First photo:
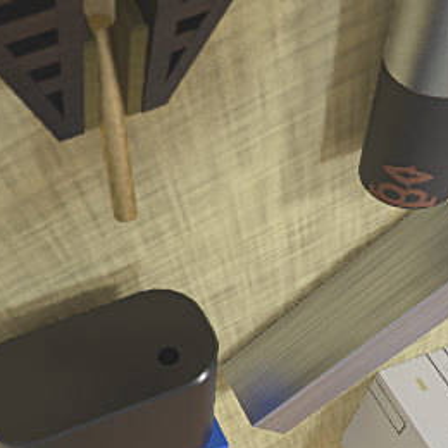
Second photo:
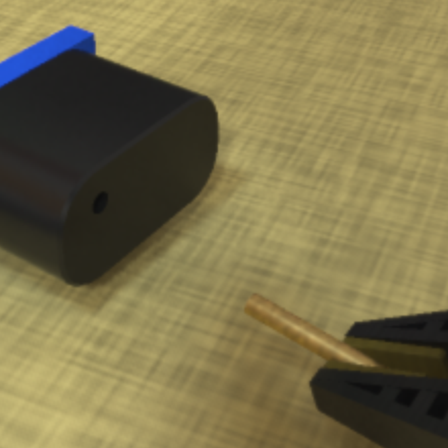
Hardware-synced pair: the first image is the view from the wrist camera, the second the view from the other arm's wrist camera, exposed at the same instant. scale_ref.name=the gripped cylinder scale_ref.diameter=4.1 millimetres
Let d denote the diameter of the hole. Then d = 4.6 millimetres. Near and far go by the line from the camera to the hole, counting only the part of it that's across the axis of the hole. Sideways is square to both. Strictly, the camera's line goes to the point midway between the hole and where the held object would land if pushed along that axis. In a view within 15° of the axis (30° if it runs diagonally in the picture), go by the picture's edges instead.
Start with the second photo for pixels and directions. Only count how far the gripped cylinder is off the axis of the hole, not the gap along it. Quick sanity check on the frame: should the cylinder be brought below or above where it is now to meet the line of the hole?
Above
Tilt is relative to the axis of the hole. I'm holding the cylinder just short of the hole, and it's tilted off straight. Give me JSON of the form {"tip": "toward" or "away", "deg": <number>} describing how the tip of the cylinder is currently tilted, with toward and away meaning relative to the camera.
{"tip": "toward", "deg": 4}
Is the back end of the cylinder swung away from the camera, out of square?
Yes
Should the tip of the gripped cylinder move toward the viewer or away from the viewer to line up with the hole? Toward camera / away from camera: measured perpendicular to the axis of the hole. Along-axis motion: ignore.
toward
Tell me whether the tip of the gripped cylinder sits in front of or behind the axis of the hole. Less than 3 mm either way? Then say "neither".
behind
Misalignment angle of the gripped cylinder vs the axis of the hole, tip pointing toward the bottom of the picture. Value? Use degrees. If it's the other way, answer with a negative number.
-4
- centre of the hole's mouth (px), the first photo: (168, 356)
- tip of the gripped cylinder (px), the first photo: (125, 214)
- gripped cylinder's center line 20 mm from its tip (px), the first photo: (109, 106)
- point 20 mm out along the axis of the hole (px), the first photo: (165, 296)
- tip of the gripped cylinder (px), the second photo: (250, 302)
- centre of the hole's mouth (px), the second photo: (100, 203)
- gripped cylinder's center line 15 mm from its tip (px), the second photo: (322, 344)
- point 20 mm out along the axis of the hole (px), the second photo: (185, 242)
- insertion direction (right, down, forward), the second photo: [-0.82, -0.28, 0.49]
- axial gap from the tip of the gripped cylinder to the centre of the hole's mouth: 32.6 mm
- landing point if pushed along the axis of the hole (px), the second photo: (111, 236)
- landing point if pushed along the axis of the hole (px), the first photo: (138, 324)
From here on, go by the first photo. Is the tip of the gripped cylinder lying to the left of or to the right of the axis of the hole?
left
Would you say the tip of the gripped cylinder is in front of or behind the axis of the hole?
behind
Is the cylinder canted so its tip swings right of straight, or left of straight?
Right
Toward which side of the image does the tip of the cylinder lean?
Right
